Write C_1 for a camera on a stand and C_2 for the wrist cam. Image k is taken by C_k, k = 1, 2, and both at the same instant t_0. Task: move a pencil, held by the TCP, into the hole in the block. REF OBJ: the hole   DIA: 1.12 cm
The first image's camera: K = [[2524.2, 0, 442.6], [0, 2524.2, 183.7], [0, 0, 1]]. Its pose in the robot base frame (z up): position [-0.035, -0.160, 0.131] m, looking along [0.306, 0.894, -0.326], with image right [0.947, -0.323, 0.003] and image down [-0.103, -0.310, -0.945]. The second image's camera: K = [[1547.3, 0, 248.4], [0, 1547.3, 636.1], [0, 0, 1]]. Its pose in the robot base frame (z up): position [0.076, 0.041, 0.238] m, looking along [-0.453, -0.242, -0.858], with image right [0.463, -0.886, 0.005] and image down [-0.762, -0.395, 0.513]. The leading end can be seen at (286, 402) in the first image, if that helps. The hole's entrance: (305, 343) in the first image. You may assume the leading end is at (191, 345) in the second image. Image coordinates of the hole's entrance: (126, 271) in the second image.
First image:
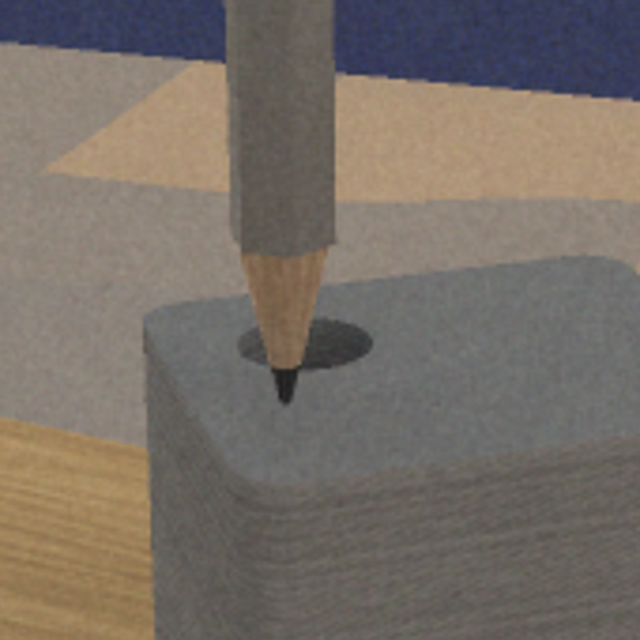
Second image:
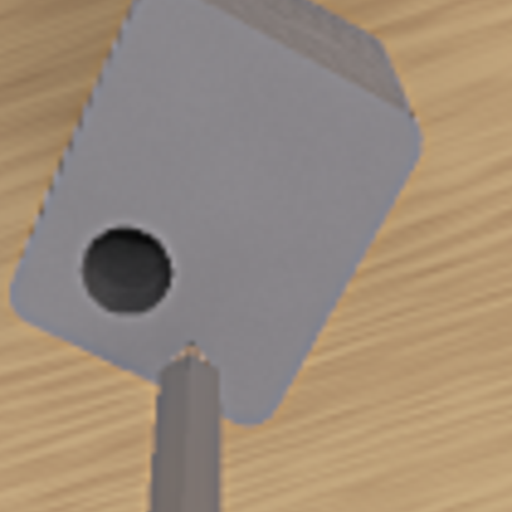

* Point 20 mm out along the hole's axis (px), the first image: (301, 111)
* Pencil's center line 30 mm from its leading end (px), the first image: (279, 31)
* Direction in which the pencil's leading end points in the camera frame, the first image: [0.00, 0.94, 0.34]
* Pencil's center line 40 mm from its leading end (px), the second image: (186, 483)
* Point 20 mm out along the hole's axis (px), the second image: (115, 327)
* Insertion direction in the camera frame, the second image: [-0.01, -0.51, 0.86]
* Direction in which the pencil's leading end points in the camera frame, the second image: [-0.02, -0.52, 0.85]
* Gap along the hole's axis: 0 mm
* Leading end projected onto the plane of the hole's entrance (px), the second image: (191, 344)
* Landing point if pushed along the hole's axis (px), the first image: (286, 404)

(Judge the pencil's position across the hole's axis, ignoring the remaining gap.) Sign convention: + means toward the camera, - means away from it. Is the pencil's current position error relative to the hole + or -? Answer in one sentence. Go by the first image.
The error is +.

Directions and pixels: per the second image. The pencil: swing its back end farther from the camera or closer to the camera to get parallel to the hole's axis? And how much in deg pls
Closer, 1°
